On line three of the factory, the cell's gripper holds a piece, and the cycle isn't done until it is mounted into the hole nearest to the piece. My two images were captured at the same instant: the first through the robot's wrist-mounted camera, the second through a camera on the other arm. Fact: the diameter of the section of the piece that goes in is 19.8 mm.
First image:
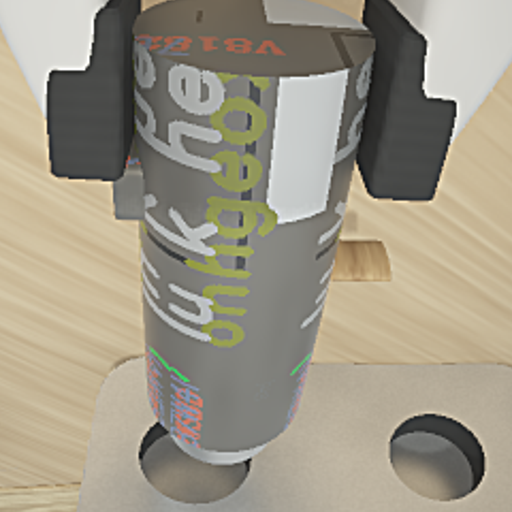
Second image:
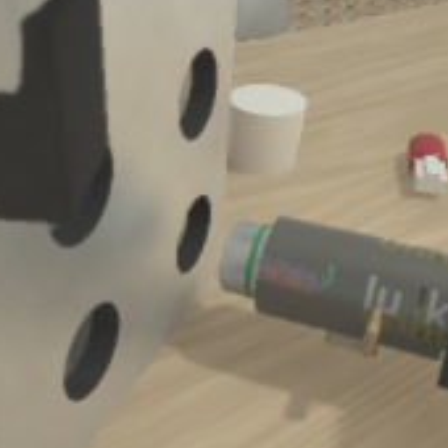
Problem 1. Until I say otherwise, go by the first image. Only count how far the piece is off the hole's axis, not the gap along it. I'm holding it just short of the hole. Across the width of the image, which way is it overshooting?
To the right.

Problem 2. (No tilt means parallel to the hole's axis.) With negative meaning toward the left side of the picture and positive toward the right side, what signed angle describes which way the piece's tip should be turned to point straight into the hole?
-2°
